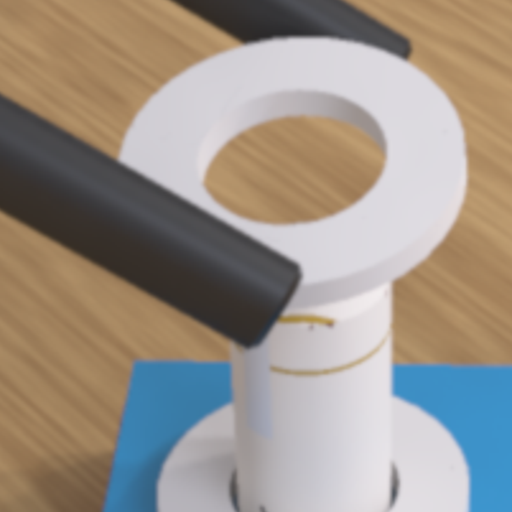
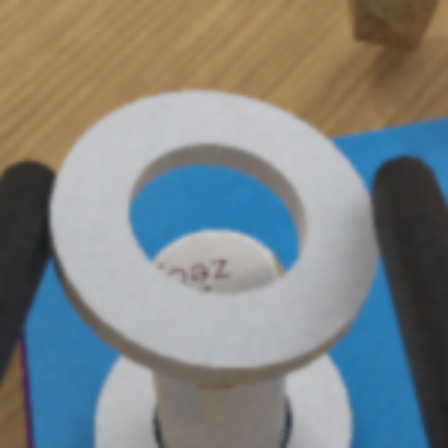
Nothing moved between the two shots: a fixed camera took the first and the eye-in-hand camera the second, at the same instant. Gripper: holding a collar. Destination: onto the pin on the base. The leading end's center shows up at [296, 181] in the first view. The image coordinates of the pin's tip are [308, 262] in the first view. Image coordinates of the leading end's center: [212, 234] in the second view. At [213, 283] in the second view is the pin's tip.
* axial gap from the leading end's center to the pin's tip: 14 mm
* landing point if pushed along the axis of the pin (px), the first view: [299, 263]
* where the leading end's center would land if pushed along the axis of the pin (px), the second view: [216, 290]
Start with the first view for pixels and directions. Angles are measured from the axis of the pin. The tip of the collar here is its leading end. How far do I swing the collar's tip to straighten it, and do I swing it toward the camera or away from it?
11°, toward the camera
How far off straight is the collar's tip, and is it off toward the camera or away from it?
11°, away from the camera
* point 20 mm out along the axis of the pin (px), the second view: [208, 200]
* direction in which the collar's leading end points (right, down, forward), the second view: [-0.18, 0.71, 0.68]
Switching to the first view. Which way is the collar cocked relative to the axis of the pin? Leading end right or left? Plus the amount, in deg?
right, 4 degrees
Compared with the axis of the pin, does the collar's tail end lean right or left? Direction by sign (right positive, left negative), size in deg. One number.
-4
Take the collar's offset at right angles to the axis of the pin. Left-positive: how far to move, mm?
-1 mm
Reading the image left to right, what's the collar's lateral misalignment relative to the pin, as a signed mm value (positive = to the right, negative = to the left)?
-1 mm
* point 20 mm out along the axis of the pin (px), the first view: [305, 142]
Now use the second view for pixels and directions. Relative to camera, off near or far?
Near
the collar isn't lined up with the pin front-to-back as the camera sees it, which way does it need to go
back, away from the camera
